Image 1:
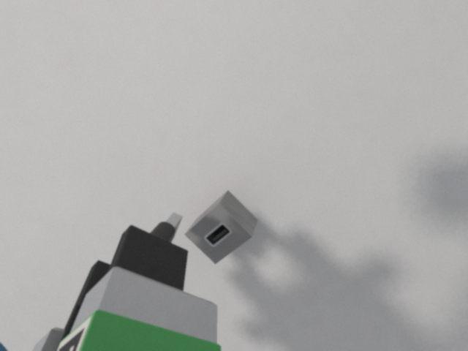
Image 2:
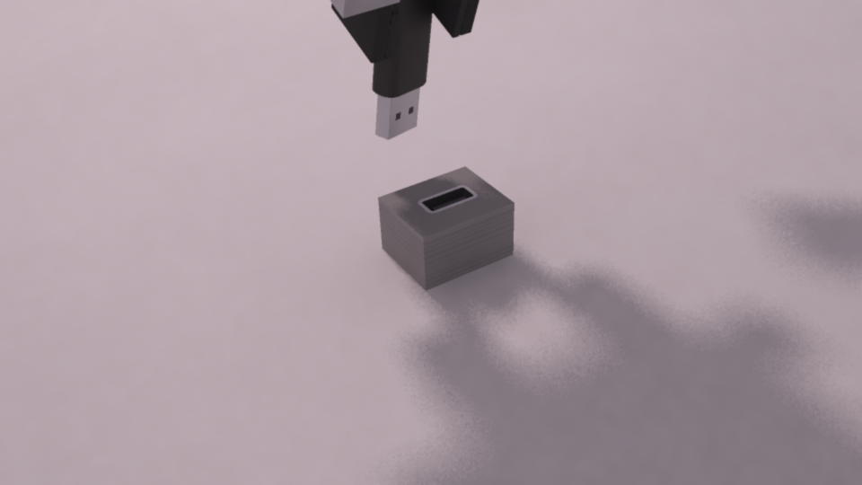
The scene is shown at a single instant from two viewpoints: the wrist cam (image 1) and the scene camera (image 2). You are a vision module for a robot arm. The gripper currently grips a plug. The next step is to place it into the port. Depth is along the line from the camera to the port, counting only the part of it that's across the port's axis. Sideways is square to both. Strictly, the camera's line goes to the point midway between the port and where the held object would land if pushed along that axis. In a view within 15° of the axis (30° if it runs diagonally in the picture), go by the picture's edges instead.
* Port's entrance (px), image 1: (217, 234)
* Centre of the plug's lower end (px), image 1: (173, 225)
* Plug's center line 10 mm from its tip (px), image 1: (164, 236)
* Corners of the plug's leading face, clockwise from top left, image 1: (173, 211), (183, 216), (174, 238), (165, 234)
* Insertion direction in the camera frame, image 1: [0.25, -0.35, 0.90]
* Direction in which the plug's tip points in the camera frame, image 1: [0.14, -0.28, 0.95]
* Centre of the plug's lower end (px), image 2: (396, 130)
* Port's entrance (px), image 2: (447, 199)
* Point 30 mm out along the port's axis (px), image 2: (444, 90)
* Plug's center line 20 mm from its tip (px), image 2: (401, 56)
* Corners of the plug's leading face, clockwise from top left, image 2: (374, 135), (403, 121), (417, 126), (388, 140)
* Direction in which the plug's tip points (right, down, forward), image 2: [-0.09, 0.84, 0.53]
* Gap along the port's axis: 12.4 mm
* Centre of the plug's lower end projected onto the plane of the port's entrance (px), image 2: (398, 172)
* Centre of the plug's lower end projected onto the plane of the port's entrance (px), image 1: (185, 211)
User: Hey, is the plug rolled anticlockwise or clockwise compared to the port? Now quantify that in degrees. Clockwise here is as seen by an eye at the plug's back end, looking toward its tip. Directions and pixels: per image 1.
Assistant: 21° anticlockwise
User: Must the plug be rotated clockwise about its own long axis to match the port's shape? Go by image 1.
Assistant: Yes
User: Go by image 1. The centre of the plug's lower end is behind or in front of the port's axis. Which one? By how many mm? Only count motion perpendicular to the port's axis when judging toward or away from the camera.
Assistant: 0.3 mm in front
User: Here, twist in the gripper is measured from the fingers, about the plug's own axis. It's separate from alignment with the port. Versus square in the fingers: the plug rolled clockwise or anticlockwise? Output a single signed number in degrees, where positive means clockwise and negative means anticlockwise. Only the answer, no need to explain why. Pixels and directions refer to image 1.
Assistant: -21
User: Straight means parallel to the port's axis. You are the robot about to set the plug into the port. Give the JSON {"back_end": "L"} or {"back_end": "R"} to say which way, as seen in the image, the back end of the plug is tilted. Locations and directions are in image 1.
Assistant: {"back_end": "R"}
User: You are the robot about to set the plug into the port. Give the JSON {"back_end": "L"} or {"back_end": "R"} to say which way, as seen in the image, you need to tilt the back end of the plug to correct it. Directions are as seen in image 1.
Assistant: {"back_end": "L"}
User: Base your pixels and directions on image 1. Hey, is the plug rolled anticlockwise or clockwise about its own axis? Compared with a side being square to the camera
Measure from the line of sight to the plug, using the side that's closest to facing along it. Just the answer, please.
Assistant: Anticlockwise
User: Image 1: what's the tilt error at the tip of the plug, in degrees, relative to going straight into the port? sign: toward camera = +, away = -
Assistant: -7°
